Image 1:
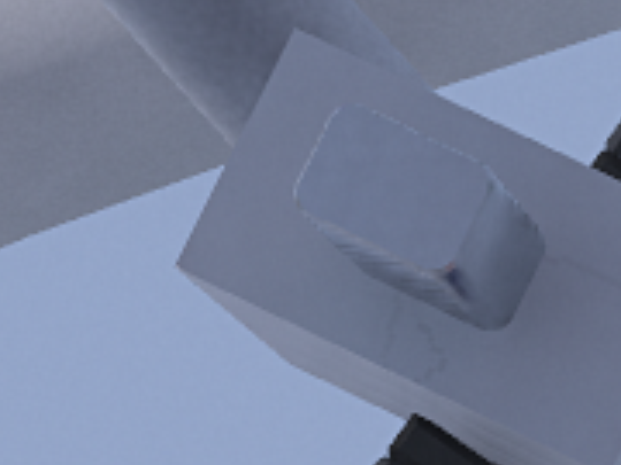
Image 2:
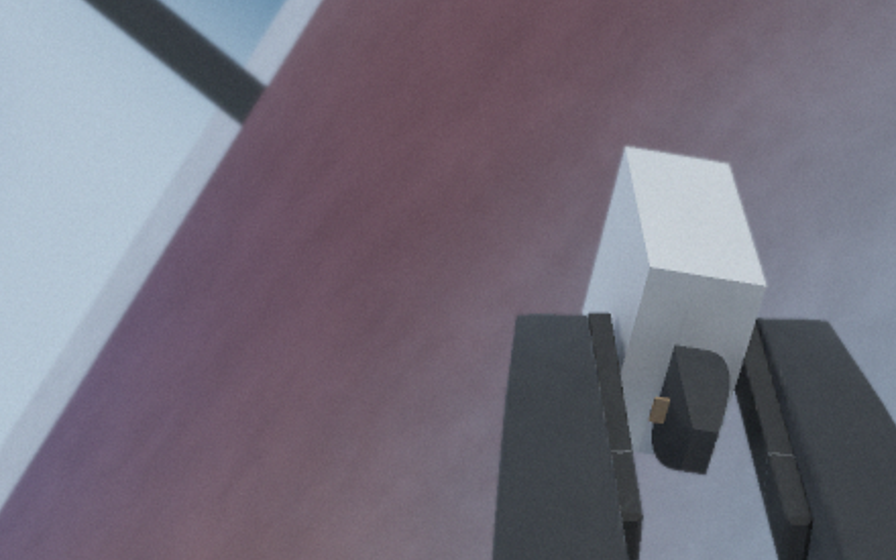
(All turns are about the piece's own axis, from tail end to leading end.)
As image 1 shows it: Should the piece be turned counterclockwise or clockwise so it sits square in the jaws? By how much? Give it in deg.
clockwise, 9.3 deg
